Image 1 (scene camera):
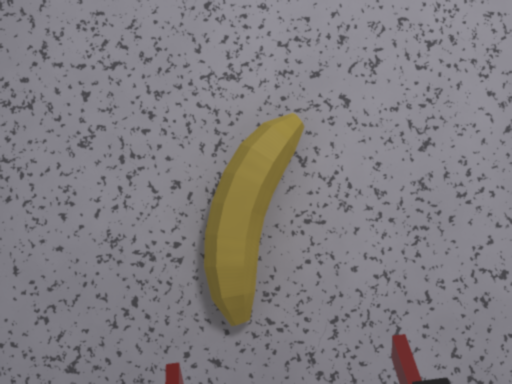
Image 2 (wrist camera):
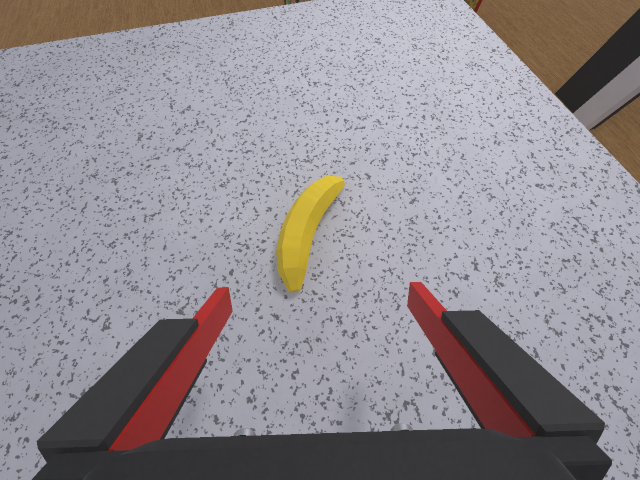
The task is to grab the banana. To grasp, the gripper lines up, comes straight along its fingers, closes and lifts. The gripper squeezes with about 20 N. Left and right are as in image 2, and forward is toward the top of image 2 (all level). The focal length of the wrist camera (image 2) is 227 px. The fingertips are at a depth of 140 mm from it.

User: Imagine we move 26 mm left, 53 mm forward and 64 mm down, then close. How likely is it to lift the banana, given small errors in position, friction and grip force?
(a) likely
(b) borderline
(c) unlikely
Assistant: b
